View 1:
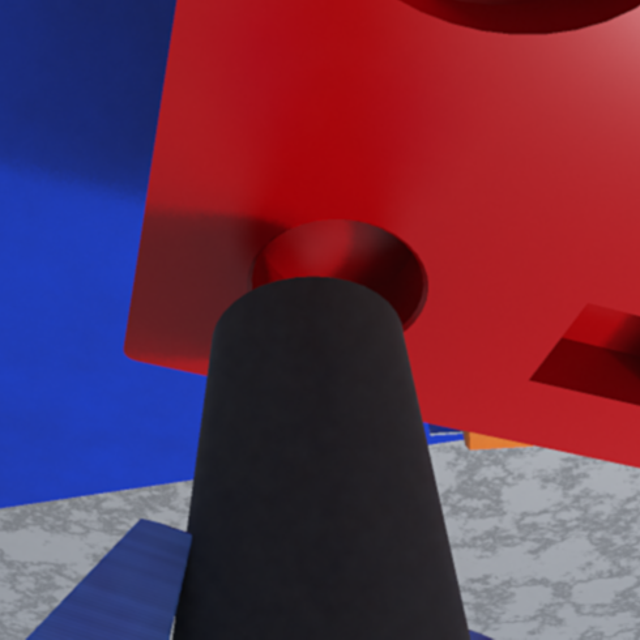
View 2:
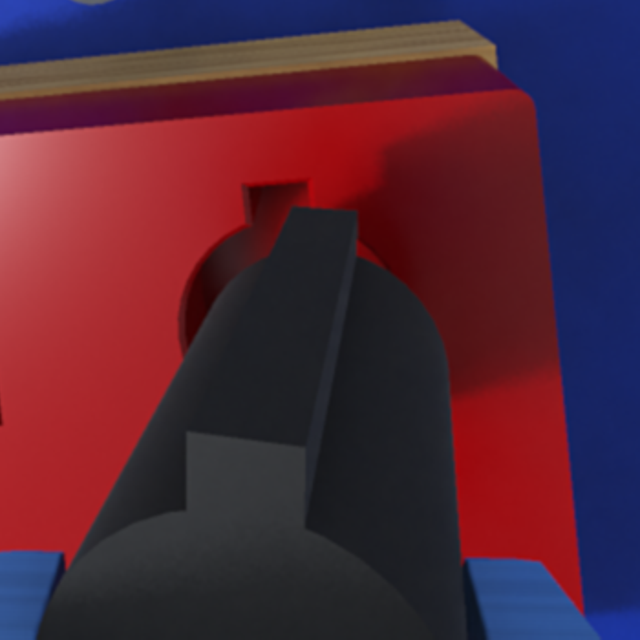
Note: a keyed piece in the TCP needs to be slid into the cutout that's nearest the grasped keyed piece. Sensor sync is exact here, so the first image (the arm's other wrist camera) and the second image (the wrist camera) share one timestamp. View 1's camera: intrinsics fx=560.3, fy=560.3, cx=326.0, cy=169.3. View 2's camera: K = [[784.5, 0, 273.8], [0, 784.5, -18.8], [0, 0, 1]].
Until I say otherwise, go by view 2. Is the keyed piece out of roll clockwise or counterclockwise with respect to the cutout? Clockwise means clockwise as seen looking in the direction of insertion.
clockwise
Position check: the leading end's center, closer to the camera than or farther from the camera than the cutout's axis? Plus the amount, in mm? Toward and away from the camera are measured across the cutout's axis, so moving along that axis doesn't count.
closer, 2.5 mm
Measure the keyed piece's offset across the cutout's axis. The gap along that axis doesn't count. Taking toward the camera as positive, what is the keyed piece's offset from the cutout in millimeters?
2.5 mm
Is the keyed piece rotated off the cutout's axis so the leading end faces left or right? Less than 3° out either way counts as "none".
right
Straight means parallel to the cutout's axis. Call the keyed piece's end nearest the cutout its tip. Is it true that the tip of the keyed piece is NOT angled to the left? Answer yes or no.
yes
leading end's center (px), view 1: x=308, y=345
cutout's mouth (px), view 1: x=337, y=291
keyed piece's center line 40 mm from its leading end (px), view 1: x=317, y=562
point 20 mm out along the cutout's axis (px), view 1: x=335, y=361
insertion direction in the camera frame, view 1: [0.03, -0.53, 0.85]
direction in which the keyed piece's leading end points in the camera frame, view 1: [-0.06, -0.56, 0.83]
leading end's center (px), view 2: x=321, y=370
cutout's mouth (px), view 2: x=293, y=330
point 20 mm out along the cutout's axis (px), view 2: x=285, y=394
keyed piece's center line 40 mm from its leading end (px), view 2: x=276, y=569
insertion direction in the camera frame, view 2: [0.08, -0.06, 0.99]
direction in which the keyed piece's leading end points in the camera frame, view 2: [0.18, -0.06, 0.98]
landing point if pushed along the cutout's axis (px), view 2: x=323, y=320
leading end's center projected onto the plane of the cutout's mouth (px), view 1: x=312, y=289
